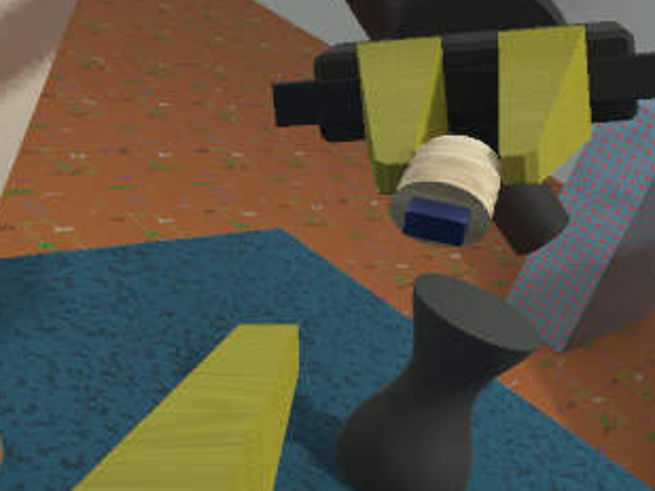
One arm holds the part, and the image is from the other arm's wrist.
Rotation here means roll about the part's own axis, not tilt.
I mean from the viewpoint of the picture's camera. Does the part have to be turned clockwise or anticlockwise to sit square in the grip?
Anticlockwise
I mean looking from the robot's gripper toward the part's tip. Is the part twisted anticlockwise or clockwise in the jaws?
Anticlockwise
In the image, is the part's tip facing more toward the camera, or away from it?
Toward
